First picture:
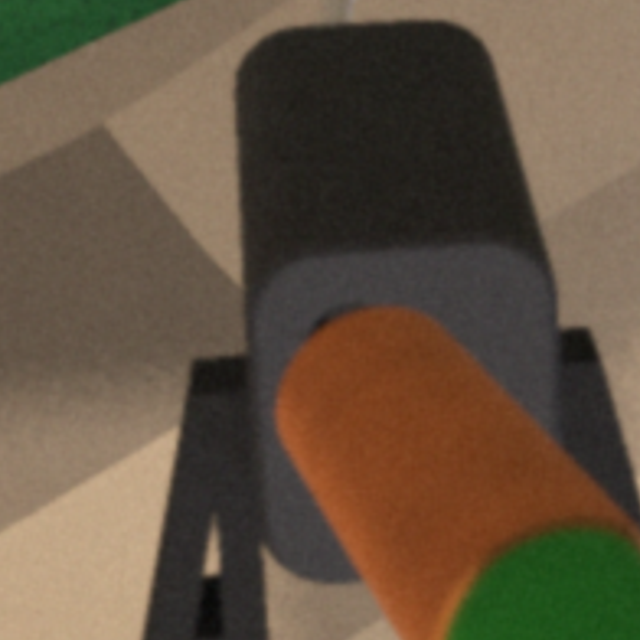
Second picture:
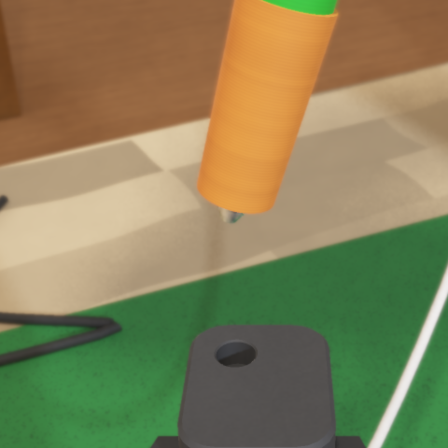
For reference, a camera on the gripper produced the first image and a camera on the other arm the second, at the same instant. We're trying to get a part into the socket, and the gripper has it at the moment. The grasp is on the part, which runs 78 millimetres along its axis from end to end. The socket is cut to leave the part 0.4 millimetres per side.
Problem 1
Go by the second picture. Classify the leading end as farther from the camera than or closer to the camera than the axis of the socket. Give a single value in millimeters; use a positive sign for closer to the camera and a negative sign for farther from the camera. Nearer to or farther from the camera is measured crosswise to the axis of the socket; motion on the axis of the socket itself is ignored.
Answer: -8.9
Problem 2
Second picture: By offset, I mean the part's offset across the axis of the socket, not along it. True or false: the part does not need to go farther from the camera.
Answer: True
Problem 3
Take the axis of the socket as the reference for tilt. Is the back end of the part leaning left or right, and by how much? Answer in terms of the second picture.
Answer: Right, 15°
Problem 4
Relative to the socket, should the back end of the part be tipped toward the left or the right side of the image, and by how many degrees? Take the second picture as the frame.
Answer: Toward the left side, 15 degrees
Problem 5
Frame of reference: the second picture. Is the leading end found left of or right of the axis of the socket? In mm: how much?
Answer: 0.4 mm left
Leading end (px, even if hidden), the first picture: [348, 364]
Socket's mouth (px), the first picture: [353, 344]
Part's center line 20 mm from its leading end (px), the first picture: [453, 502]
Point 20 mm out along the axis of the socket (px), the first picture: [370, 480]
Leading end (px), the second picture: [228, 219]
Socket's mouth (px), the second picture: [235, 353]
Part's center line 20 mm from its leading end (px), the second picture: [259, 104]
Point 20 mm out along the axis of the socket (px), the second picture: [232, 247]
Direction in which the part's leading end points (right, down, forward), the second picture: [-0.26, 0.86, 0.44]
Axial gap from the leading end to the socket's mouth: 19.9 mm
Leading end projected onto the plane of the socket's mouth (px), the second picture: [232, 320]
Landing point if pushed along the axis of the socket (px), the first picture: [333, 237]
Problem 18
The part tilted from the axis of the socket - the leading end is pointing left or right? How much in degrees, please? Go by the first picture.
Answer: 15 degrees left
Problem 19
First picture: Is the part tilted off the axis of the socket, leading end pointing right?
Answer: No
